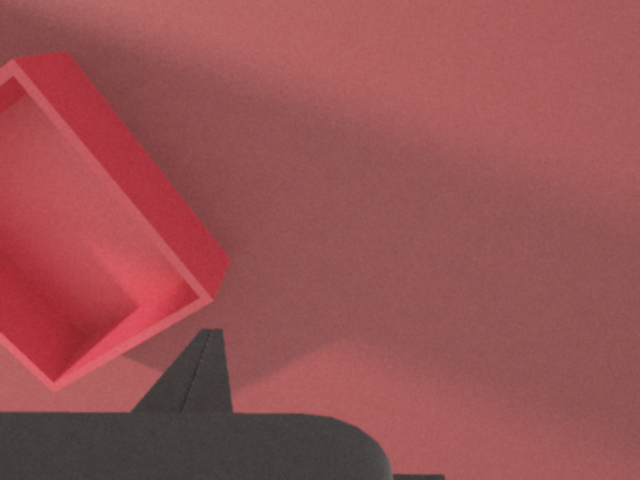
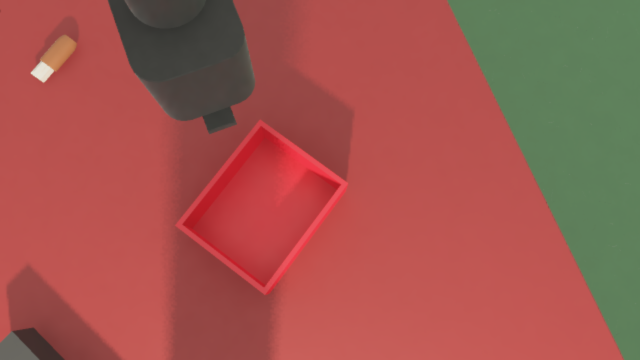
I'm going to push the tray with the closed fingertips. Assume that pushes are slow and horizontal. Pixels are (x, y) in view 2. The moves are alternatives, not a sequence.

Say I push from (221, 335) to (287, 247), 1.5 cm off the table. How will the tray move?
It slides, and turns counterclockwise by about 20° (seen from above).

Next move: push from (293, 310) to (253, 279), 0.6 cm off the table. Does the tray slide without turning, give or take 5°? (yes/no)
no

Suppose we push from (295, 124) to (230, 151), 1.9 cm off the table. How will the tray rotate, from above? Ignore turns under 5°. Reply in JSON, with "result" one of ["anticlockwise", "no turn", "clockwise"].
{"result": "anticlockwise"}

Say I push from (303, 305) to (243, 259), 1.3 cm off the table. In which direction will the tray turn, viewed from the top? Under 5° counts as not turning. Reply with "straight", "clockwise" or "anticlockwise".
clockwise

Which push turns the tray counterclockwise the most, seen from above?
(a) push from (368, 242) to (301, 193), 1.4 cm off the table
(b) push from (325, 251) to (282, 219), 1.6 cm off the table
(a)

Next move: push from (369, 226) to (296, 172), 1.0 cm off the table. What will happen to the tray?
It slides, and turns counterclockwise by about 30° (seen from above).

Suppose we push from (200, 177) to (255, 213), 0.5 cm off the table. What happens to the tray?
It slides, and turns counterclockwise by about 15° (seen from above).

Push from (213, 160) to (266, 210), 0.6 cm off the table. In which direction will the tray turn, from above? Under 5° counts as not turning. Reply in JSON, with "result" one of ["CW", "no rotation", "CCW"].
{"result": "no rotation"}

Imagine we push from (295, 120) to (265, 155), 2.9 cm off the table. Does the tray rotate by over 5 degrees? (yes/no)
yes

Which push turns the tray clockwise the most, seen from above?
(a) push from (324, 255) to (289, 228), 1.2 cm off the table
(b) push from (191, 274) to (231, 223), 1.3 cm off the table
(b)
